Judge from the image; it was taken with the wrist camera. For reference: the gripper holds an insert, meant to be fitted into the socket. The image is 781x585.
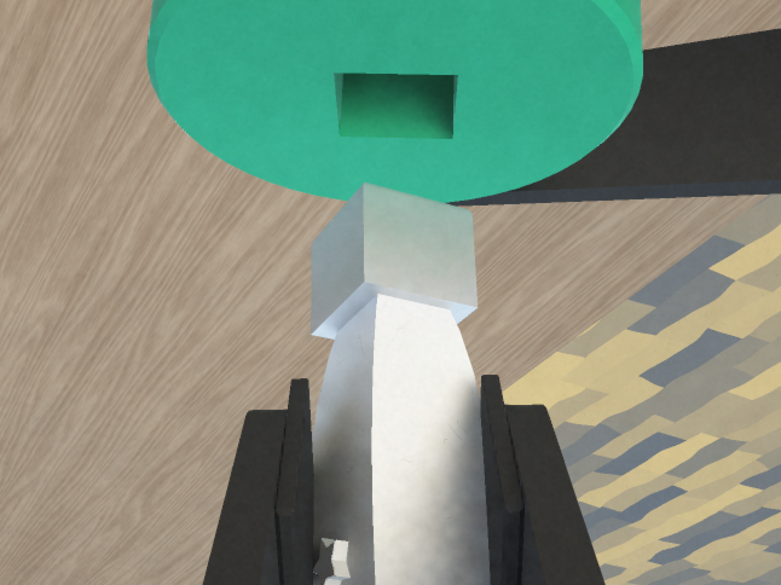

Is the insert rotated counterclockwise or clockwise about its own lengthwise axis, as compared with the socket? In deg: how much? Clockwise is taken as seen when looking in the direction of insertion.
Clockwise, 27.8°
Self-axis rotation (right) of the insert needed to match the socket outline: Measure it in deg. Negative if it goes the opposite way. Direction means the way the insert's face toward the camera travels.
-27.8
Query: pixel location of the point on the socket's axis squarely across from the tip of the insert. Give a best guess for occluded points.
x=390, y=241
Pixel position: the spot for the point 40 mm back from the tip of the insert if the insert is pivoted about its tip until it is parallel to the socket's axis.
x=377, y=528
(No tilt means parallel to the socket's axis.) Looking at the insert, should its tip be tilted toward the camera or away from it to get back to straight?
toward
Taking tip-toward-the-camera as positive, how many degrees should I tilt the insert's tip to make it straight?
5.5 degrees
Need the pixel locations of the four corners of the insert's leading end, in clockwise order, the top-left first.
x=364, y=182, x=467, y=209, x=412, y=261, x=315, y=238
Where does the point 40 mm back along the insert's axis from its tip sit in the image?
x=397, y=521
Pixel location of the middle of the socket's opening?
x=395, y=107
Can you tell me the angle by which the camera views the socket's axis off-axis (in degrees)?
58.2°
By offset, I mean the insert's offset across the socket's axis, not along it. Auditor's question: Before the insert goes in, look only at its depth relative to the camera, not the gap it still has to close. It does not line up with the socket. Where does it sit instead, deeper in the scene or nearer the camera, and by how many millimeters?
Nearer the camera, 5 mm
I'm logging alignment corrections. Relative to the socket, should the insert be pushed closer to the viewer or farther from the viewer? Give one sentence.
It should be pushed farther from the viewer.
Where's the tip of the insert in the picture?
x=390, y=224
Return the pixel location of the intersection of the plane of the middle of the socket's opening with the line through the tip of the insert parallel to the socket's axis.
x=395, y=86
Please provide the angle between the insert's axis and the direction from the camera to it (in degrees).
58.4°
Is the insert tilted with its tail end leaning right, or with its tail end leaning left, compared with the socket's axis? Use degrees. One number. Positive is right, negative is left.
3.2
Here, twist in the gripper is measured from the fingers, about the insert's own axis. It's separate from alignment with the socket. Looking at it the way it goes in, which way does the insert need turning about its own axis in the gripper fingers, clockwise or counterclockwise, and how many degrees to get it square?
27.8° counterclockwise
